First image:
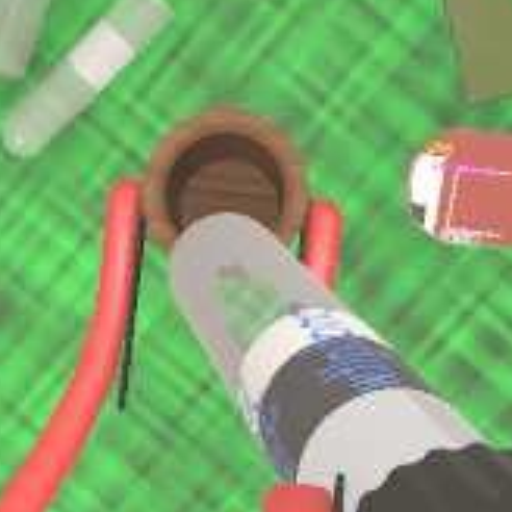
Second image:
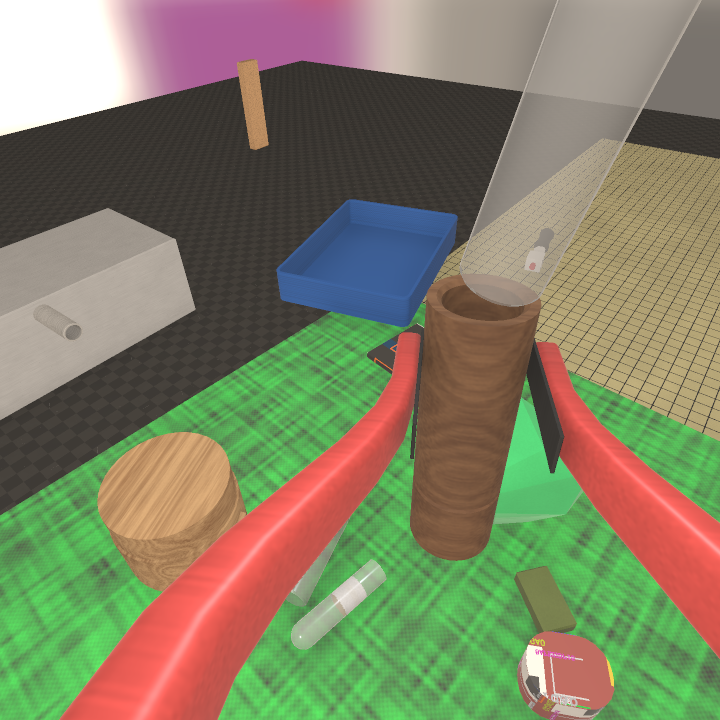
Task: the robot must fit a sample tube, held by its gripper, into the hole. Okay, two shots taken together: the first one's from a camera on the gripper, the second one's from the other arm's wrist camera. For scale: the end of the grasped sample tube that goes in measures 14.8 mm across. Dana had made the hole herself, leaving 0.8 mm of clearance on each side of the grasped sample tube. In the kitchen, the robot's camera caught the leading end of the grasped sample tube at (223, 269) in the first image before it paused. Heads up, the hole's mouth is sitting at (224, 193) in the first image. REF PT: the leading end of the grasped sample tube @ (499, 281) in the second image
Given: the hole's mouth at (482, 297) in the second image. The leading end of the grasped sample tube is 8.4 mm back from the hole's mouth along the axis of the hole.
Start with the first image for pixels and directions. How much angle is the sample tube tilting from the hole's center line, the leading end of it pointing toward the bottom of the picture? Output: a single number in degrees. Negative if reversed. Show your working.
Leading end at (223, 269)
50 mm back along its center line: (302, 368)
If it were straight, that would be at (215, 266)
The difference has a component of 102.0 px toward the bottom of the picture
At about 10.24 px/mm, that's 102.0 / 10.24 = 10.0 mm
Its back end leans asin(10.0 / 50) = 12° that way, so its leading end points toward the top of the picture
Answer: -12
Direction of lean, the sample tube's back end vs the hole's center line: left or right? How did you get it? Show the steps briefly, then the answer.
Leading end at (223, 269)
50 mm back along its center line: (302, 368)
If it were straight, that would be at (215, 266)
The difference has a component of 88.5 px right
At about 10.2 px/mm, that's 88.5 / 10.2 = 8.7 mm
Its back end leans asin(8.7 / 50) = 10° that way, so its leading end points left
Answer: Right
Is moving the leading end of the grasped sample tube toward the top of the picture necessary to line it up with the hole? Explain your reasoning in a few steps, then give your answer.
Leading end at (223, 269), hole at (224, 193)
Gap along the axis ≈ 8.4 mm
Pushed straight in, it lands at (224, 269)
Its miss has a component of 75.4 px toward the bottom of the picture
Scale that way ≈ 7.6 px/mm
Offset = 75.4 / 7.6 = 9.9 mm
Answer: Yes
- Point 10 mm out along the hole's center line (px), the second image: (489, 250)
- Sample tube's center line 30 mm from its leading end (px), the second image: (580, 100)
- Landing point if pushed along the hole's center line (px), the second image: (492, 323)
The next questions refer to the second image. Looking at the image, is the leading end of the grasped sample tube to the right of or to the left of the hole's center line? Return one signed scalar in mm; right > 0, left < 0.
2.4
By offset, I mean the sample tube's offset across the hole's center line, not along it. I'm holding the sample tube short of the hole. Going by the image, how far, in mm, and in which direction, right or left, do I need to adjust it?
2.4 mm, left
